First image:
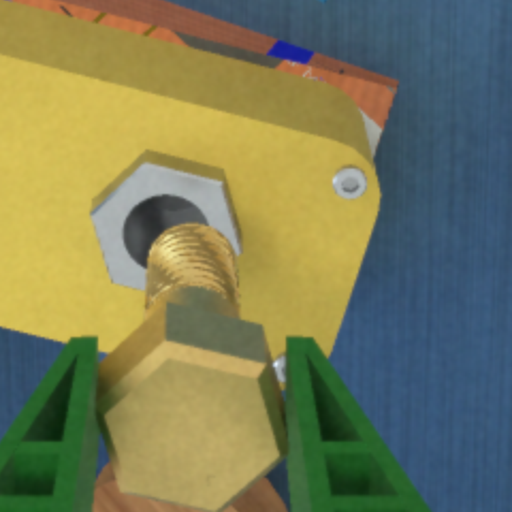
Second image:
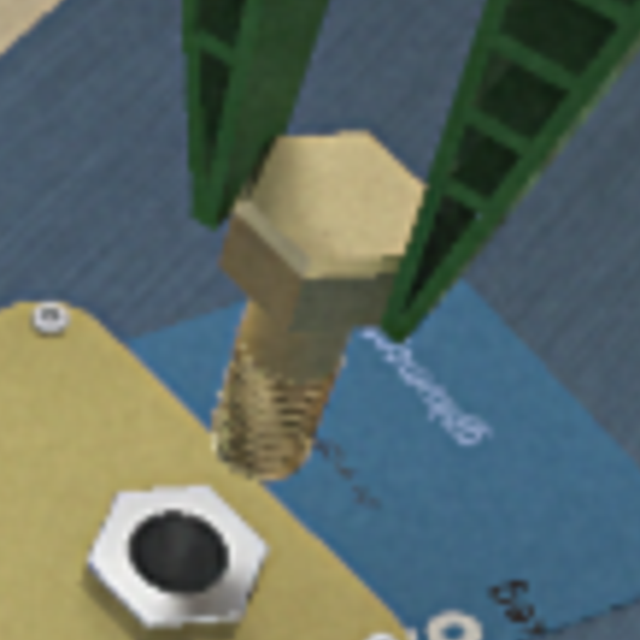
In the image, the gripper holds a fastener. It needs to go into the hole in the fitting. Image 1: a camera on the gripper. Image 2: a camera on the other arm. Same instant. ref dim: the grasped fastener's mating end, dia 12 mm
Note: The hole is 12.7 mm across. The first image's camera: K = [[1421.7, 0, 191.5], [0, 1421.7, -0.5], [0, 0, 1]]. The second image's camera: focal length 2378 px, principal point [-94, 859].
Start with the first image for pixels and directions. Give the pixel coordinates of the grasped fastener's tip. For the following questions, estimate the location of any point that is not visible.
[192, 262]
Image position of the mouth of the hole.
[166, 234]
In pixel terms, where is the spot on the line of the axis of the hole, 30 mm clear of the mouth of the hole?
[155, 343]
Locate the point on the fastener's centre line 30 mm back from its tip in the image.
[192, 386]
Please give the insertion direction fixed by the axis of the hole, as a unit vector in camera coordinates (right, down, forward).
[0.03, -0.29, 0.96]
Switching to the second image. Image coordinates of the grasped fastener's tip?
[258, 443]
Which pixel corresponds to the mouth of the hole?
[177, 552]
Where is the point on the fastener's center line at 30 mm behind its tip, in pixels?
[317, 262]
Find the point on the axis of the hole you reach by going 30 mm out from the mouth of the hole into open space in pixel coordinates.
[216, 392]
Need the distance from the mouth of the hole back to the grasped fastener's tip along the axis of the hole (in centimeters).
1.90 cm
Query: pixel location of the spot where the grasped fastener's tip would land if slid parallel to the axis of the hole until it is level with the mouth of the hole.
[232, 541]
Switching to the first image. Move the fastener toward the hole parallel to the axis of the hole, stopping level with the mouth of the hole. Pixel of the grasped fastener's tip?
[195, 199]
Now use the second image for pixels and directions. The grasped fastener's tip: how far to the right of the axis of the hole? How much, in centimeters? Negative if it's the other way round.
0.61
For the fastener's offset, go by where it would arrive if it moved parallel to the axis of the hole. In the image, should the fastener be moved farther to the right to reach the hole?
No
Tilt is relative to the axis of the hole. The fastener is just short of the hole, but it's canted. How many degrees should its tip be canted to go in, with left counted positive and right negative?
-2°
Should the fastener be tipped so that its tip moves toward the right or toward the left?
Its tip should move toward the right.
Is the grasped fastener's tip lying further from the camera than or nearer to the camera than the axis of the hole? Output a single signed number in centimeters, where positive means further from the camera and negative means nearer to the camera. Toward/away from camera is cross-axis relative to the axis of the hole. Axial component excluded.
0.35
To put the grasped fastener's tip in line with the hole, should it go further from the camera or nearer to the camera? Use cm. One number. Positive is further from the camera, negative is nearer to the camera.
-0.35
